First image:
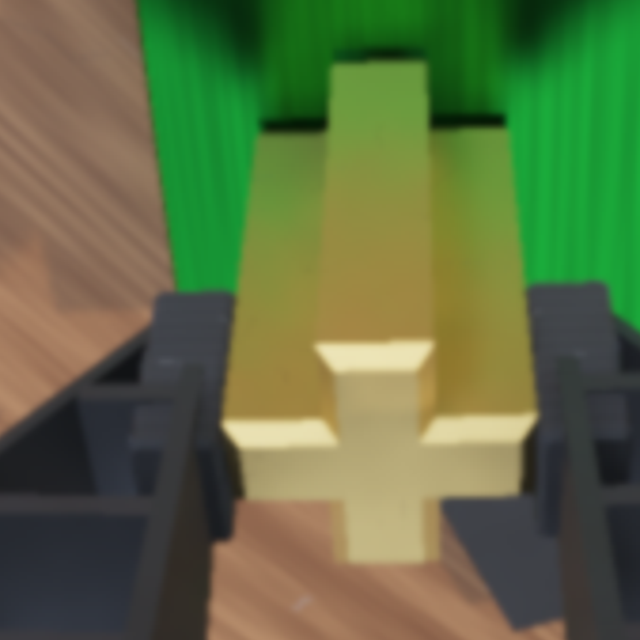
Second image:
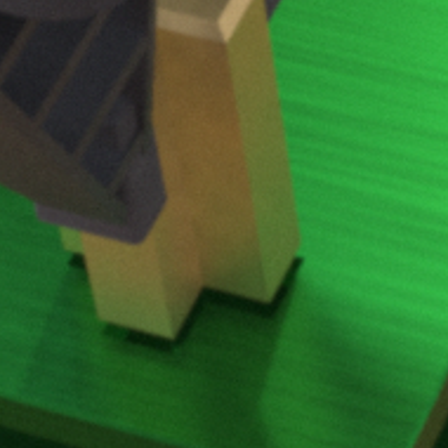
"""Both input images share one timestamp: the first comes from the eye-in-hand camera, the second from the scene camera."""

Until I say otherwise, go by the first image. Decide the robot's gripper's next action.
It's lined up and straight, so slide it straight in.

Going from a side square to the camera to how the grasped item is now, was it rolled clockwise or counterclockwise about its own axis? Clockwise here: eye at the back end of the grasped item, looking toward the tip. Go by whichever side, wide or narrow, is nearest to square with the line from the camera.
counterclockwise
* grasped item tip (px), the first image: [384, 161]
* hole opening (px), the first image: [384, 153]
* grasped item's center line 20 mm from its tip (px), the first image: [382, 305]
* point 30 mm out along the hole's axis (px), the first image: [381, 381]
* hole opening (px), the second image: [185, 261]
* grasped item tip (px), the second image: [183, 253]
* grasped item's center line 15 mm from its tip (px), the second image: [164, 150]
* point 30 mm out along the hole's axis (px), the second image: [145, 50]
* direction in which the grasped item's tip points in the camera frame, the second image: [0.11, 0.68, 0.72]
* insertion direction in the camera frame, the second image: [0.11, 0.68, 0.72]
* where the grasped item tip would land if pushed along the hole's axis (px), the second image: [185, 261]
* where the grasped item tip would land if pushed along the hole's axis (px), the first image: [384, 153]

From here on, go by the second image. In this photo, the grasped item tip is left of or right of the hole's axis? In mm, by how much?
0 mm
